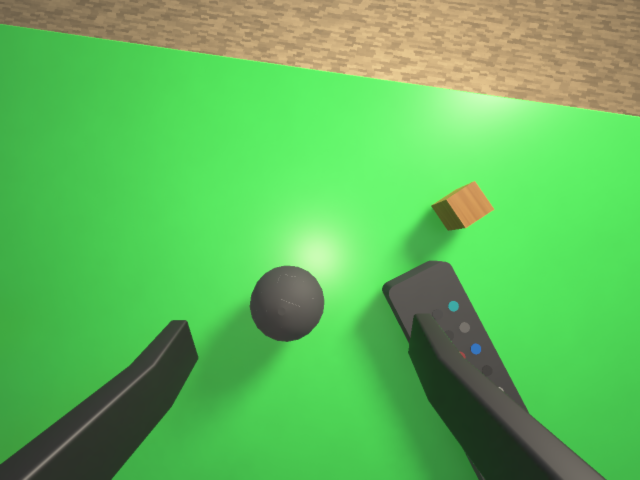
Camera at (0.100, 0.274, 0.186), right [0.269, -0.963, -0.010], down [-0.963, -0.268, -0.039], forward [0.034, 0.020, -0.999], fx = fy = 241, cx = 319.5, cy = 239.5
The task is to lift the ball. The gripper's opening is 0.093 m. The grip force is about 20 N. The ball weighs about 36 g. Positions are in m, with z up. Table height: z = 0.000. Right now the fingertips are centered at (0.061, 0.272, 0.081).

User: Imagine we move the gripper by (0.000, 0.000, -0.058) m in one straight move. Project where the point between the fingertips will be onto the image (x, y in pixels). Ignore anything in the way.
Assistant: (309, 305)

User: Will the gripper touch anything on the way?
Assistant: No
